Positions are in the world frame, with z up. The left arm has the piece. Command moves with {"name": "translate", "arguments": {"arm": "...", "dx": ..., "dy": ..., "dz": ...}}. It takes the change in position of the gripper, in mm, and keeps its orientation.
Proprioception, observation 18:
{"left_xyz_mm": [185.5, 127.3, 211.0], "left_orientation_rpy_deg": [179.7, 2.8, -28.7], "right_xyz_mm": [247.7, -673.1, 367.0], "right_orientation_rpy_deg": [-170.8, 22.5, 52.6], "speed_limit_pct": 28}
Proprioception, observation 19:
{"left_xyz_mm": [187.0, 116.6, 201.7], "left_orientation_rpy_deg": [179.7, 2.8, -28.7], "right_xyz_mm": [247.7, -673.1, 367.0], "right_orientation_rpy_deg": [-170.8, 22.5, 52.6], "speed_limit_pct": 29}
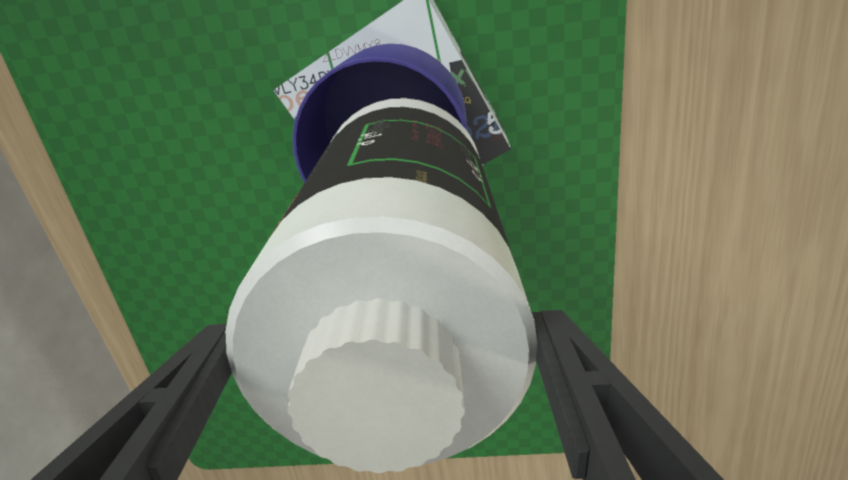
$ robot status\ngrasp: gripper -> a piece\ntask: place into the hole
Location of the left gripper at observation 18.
[185.5, 127.3, 211.0]
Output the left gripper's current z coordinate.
201.7
